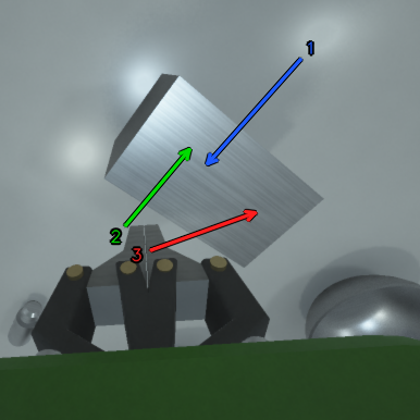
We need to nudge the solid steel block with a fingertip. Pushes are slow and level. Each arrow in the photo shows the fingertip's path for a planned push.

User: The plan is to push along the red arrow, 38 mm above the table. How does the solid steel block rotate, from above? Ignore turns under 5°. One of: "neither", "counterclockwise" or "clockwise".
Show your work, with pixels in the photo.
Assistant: The push goes from [151, 250] to [255, 212].
In the photo, it goes mostly right.
The center of mass is at [200, 164].
The push's line passes below the center of mass.
Pushing right, below the center of mass, turns it counterclockwise.
Answer: counterclockwise
